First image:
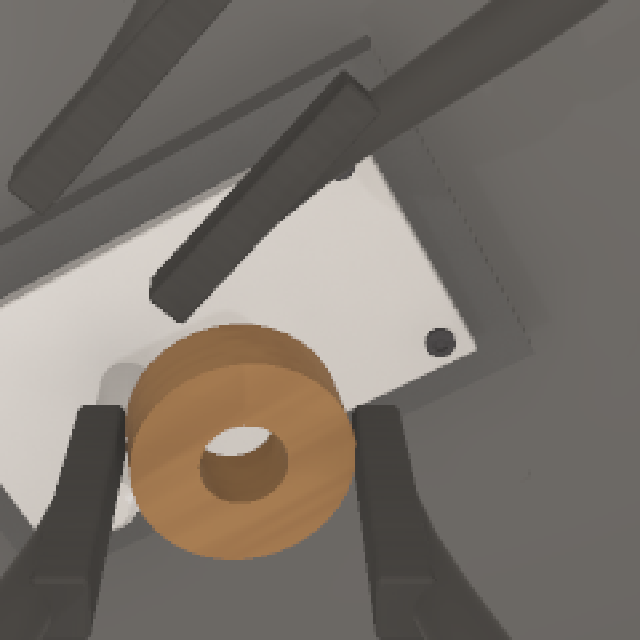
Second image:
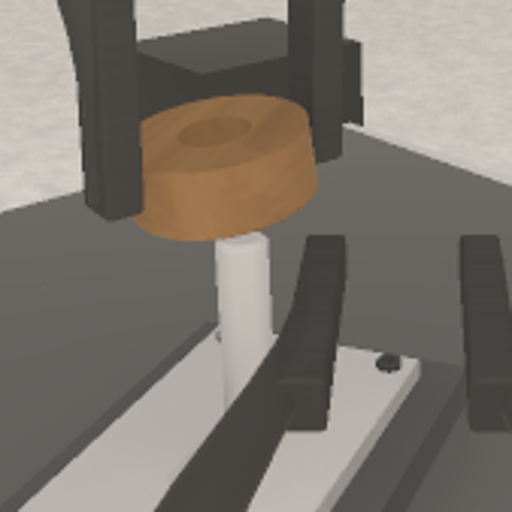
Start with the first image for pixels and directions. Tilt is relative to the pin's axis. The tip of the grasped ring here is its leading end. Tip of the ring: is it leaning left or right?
Left.

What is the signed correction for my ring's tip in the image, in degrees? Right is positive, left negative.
8°

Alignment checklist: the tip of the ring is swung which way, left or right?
left

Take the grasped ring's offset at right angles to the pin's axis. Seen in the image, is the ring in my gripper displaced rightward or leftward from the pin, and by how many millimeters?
Rightward, 17.7 mm

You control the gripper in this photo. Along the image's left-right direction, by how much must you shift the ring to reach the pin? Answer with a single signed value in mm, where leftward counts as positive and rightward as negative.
+17.7 mm

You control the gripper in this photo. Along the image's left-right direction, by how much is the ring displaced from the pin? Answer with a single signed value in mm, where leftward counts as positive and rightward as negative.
-17.7 mm

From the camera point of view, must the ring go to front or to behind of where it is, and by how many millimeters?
To behind, 34.5 mm

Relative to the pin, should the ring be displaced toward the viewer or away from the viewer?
Away from the viewer

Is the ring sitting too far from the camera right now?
No
